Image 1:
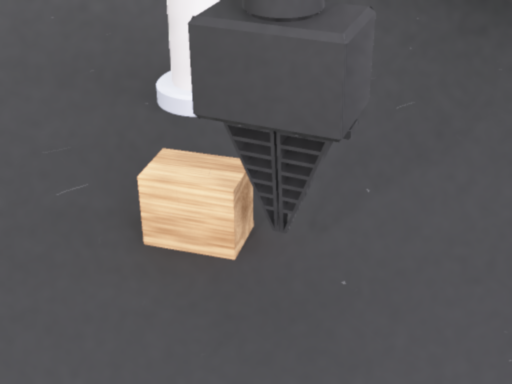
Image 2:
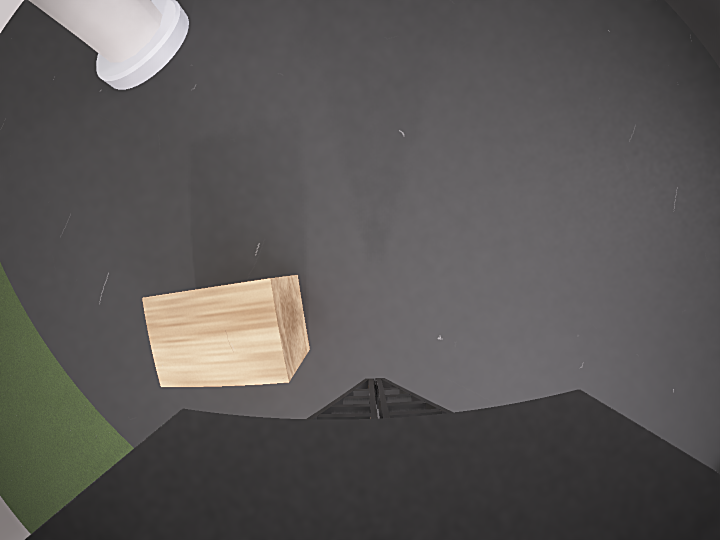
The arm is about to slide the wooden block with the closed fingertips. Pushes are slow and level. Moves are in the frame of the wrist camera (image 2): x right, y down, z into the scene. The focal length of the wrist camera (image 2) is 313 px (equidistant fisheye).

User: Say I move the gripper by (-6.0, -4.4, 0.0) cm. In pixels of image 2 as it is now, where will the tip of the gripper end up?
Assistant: (246, 290)

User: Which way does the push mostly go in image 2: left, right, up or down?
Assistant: left

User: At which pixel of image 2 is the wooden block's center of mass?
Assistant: (231, 327)

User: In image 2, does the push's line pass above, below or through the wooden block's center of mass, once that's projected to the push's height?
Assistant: Above it

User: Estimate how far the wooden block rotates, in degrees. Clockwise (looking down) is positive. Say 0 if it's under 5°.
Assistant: -25
